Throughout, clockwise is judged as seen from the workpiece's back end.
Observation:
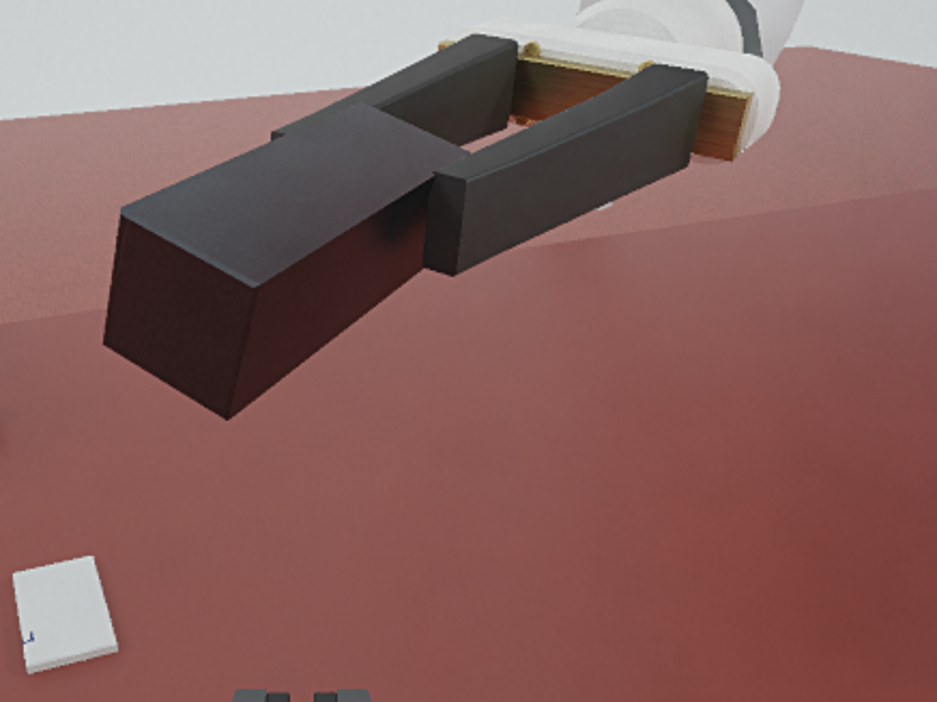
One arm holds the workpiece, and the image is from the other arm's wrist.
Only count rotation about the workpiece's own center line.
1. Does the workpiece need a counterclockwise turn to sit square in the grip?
No
